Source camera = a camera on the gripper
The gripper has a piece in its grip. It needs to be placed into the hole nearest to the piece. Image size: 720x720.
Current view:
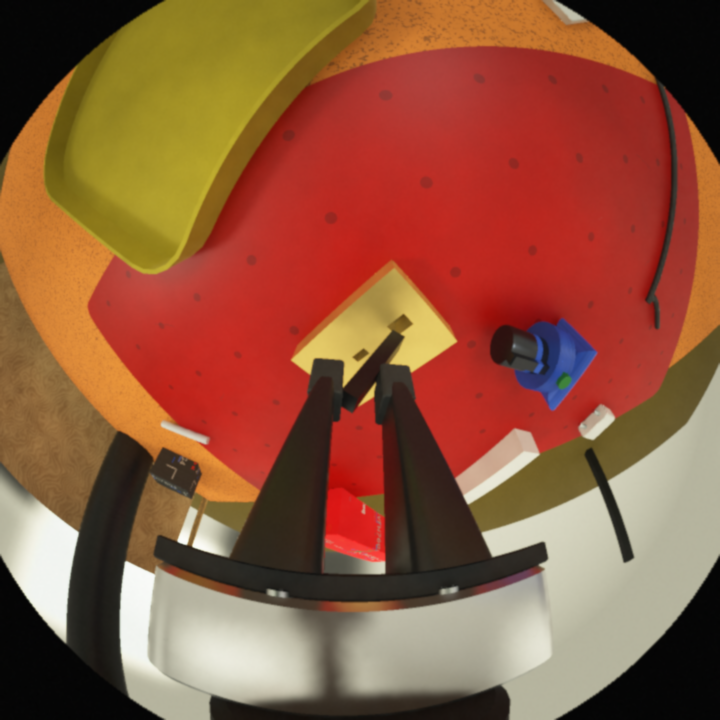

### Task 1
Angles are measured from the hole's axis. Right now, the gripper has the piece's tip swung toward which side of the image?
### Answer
Right

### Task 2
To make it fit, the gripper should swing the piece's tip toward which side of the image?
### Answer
Left

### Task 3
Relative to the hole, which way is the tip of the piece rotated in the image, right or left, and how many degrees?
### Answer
Right, 27 degrees

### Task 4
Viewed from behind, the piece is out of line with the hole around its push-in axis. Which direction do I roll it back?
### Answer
Clockwise

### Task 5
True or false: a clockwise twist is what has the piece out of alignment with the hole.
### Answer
False

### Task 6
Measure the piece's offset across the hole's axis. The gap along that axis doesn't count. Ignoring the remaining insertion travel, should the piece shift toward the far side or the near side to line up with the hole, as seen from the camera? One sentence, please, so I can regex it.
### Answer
It should shift toward the near side.

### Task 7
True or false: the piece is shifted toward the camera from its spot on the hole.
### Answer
False

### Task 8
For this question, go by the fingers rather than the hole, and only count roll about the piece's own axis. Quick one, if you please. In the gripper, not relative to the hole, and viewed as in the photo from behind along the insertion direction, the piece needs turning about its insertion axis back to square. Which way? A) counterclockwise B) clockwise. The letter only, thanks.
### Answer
A

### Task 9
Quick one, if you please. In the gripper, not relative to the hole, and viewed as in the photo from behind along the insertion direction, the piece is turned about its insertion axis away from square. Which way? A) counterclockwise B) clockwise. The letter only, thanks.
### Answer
B

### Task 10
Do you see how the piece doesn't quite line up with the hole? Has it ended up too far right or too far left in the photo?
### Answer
It's ended up too far left.
